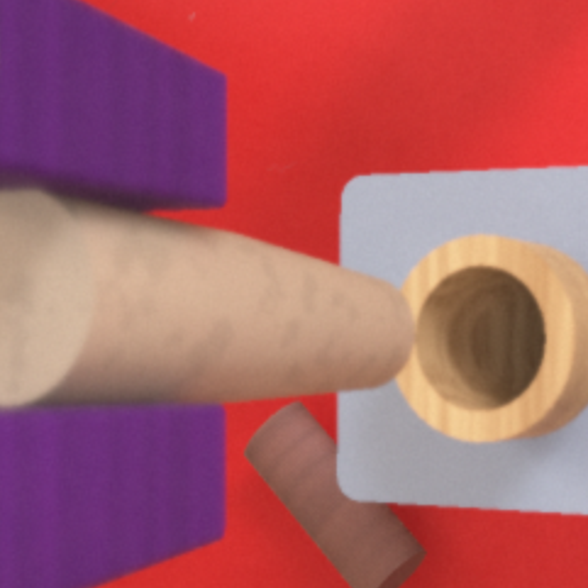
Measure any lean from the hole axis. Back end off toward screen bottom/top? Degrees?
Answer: Toward screen top, 2°

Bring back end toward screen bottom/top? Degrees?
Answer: Toward screen bottom, 2°

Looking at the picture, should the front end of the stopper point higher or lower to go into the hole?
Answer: higher

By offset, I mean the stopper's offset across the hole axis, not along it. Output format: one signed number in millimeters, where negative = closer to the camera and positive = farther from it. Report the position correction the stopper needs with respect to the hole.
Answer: -5
